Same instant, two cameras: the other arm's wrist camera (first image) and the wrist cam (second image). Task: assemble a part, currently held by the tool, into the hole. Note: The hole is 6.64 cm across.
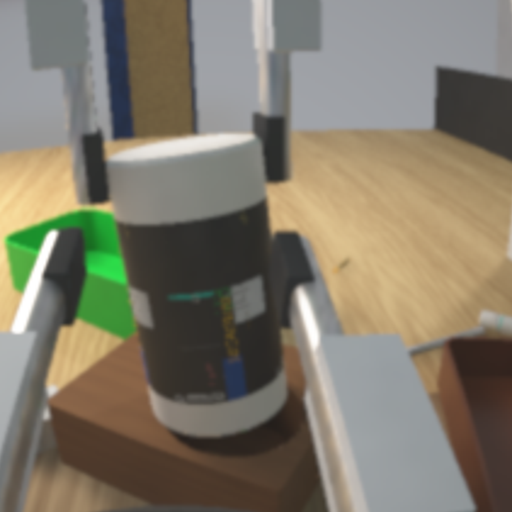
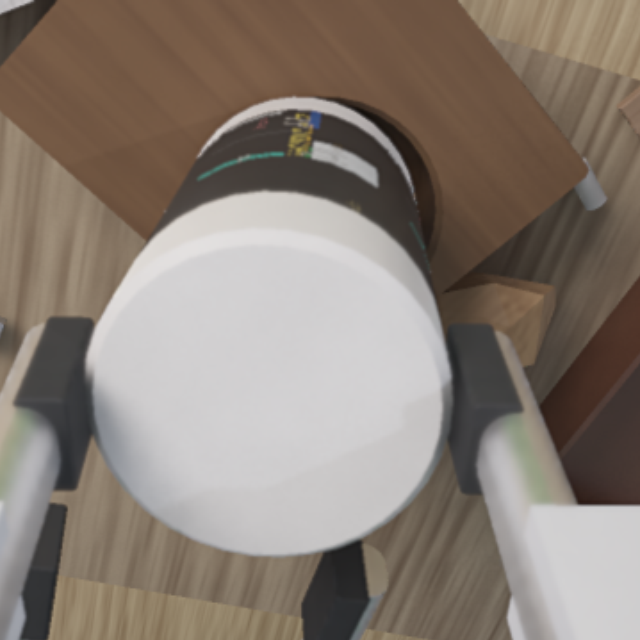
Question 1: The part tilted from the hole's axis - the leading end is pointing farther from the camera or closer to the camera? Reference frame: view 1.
Closer
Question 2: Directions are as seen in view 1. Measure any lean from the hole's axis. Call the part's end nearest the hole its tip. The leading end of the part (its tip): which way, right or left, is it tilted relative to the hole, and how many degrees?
Right, 5°
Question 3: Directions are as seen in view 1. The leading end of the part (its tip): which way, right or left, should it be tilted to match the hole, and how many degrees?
Left, 5°
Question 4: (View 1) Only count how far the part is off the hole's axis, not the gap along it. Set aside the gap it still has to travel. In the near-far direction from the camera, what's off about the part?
It's too far from the camera.
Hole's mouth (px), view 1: [235, 408]
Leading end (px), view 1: [220, 398]
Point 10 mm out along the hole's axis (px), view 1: [234, 391]
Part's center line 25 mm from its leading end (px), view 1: [213, 353]
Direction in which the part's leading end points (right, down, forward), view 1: [0.14, 0.93, 0.35]
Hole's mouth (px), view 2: [322, 220]
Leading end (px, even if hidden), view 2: [300, 215]
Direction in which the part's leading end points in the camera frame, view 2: [0.03, -0.48, 0.88]
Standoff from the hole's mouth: 5 mm
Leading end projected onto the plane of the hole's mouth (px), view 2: [300, 208]
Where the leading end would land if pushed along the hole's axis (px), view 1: [220, 406]
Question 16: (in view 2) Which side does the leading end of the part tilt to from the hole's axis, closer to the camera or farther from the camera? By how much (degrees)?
6° farther
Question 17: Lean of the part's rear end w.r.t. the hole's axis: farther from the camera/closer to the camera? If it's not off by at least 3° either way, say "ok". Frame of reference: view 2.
Closer
